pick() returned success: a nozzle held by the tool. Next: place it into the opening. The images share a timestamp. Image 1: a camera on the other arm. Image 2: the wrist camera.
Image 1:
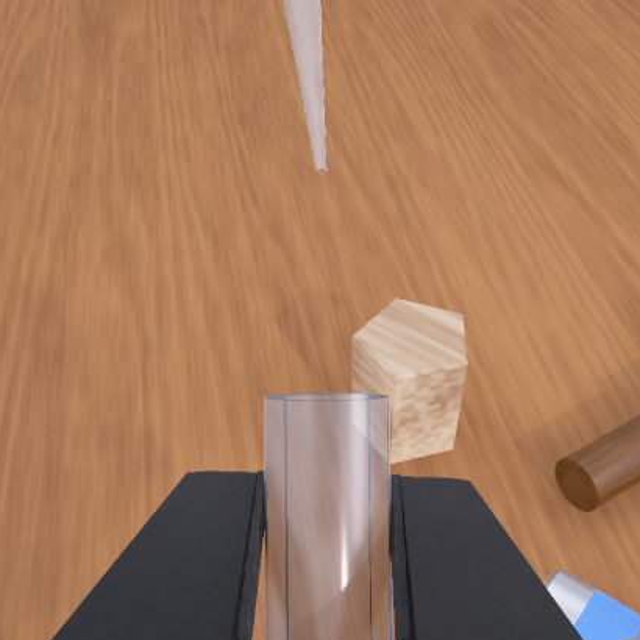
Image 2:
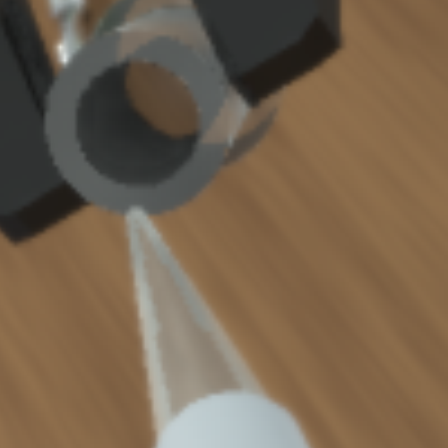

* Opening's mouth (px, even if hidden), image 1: (326, 397)
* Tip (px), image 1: (321, 171)
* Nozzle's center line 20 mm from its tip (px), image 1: (306, 35)
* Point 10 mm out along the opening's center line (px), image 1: (325, 309)
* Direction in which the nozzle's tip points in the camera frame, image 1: [0.11, 0.96, -0.27]
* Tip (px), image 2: (135, 217)
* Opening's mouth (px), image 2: (137, 124)
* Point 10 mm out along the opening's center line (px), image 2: (124, 137)
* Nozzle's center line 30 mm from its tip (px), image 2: (201, 388)
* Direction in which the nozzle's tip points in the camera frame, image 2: [-0.19, -0.39, 0.90]
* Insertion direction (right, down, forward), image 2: [0.01, -0.24, 0.97]
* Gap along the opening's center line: 27.3 mm
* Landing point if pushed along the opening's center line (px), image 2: (169, 168)
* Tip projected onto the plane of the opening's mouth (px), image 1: (323, 399)
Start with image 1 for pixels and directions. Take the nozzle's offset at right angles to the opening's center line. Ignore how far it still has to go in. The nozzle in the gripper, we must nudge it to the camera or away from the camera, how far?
To the camera, 4.1 mm.
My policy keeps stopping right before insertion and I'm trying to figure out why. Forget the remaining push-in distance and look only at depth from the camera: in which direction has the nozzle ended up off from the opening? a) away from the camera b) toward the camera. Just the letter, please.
a
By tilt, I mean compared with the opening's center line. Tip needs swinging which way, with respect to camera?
Away from the camera.
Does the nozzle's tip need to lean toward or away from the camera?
It needs to lean away from the camera.
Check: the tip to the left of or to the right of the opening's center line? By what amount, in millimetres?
Left, 0.3 mm
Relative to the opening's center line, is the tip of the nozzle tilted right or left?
Right
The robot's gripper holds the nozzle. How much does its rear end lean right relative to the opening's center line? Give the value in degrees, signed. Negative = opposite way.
-5.1
